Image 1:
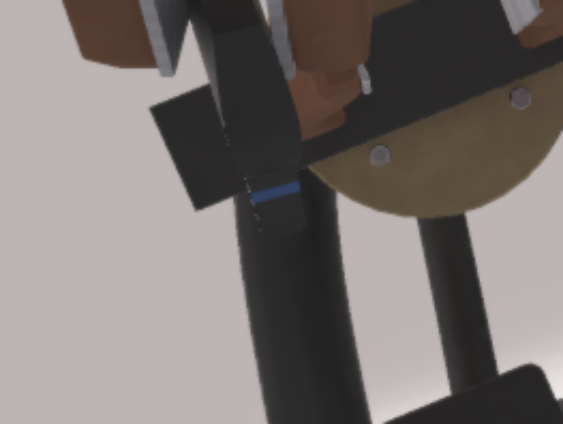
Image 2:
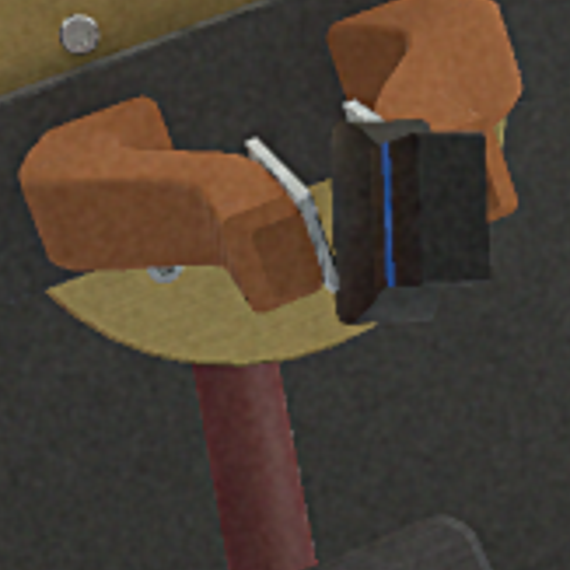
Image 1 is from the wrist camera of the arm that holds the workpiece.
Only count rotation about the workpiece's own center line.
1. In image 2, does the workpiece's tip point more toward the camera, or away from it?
Toward
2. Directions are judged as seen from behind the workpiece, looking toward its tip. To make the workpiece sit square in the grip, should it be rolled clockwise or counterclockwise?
Clockwise
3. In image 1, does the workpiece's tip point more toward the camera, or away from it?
Away
